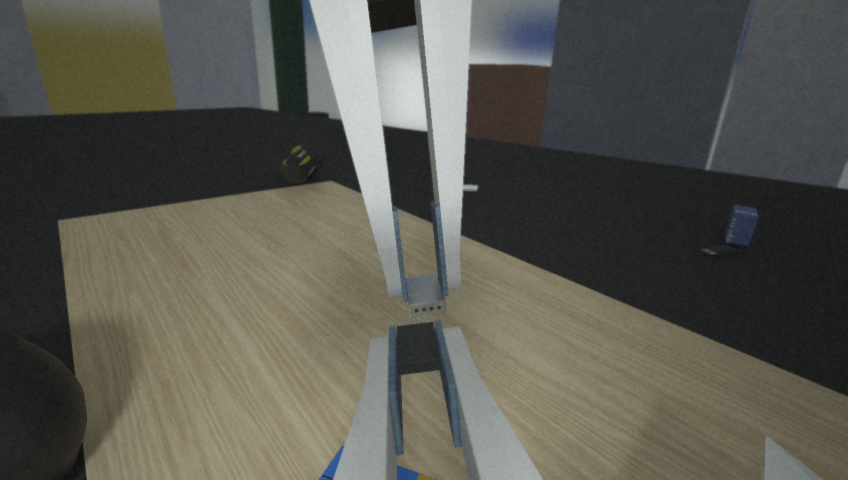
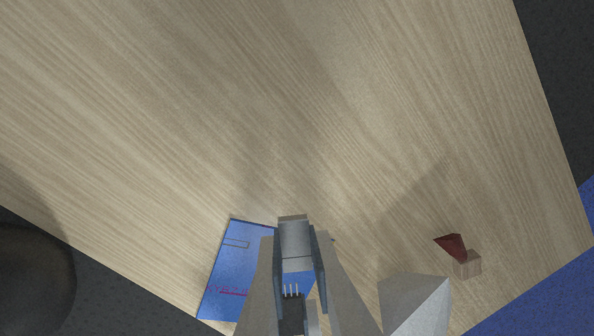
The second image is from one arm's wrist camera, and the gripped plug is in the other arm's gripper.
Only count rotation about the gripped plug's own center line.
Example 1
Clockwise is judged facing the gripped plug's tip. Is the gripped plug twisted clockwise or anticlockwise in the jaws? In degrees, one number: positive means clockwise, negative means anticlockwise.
0
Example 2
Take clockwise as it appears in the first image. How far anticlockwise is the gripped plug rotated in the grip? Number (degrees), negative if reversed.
0
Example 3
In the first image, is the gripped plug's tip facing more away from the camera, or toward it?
away
